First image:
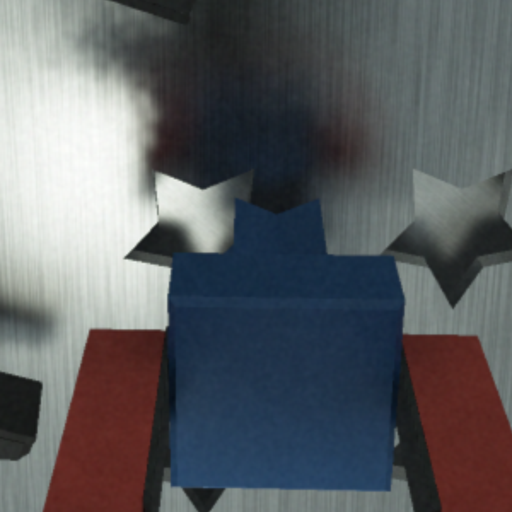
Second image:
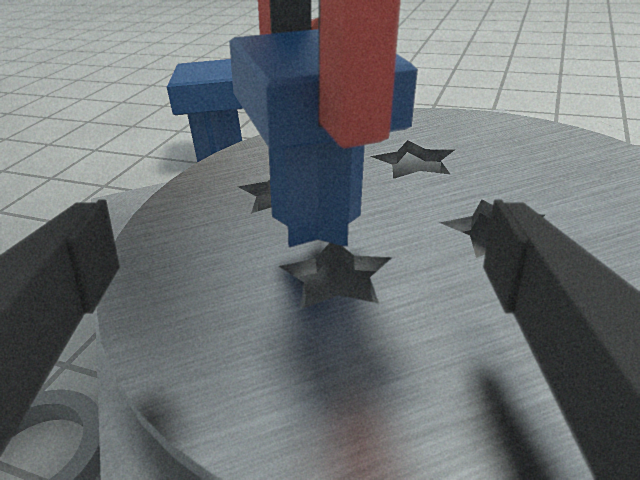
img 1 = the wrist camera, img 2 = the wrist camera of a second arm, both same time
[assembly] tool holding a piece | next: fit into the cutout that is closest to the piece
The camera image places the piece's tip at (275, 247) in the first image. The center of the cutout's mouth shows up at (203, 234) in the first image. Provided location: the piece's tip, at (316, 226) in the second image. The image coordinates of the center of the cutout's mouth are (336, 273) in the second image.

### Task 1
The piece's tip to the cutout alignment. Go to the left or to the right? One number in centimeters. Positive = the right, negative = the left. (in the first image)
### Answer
-1.26
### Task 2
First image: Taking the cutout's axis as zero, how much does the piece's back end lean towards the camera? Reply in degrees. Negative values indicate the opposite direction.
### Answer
-3
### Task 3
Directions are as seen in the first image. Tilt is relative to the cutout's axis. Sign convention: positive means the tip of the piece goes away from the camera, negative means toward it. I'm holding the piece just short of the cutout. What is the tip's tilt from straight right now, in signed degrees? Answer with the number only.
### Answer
-3
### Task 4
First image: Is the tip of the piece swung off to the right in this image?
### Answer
Yes.
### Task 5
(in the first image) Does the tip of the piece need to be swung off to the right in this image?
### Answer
No.
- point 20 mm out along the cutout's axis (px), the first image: (203, 282)
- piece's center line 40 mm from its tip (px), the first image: (282, 379)
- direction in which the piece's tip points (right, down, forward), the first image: [0.04, -0.38, 0.92]
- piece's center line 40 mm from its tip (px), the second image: (317, 74)
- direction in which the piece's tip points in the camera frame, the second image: [-0.01, 0.82, 0.57]
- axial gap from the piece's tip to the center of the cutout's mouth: 0.62 cm
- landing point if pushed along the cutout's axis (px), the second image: (318, 246)
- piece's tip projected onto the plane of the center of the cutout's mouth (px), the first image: (273, 233)
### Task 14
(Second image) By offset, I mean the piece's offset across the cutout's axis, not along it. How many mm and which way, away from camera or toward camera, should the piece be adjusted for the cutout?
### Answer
12.0 mm toward the camera.
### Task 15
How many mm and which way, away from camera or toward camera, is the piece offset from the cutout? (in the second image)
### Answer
12.0 mm away from the camera.
